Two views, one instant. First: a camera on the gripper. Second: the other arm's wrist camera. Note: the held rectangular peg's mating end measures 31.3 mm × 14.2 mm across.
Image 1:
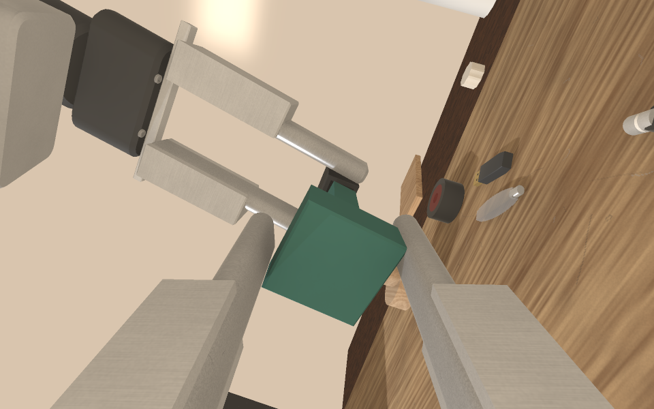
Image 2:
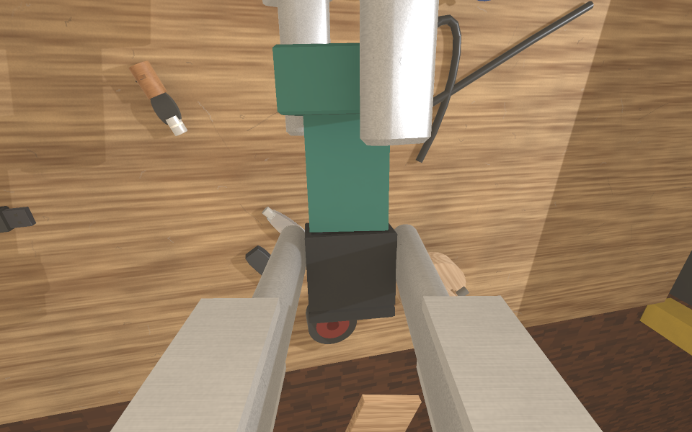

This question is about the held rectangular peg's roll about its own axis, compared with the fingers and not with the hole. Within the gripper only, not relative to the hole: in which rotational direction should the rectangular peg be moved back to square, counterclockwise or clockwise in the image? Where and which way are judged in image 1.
Counterclockwise

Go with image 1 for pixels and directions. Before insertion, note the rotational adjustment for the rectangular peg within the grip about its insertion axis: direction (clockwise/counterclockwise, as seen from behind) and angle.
Counterclockwise, 27°

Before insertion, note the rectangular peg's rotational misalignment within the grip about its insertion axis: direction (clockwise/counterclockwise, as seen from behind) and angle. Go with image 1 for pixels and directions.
Clockwise, 27°

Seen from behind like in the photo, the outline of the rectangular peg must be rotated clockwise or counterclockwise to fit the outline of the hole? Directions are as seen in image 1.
counterclockwise

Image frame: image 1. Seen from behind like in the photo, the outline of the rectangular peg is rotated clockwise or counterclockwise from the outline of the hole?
clockwise

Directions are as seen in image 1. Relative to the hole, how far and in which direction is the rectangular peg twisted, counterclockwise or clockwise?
It's twisted 6° clockwise.
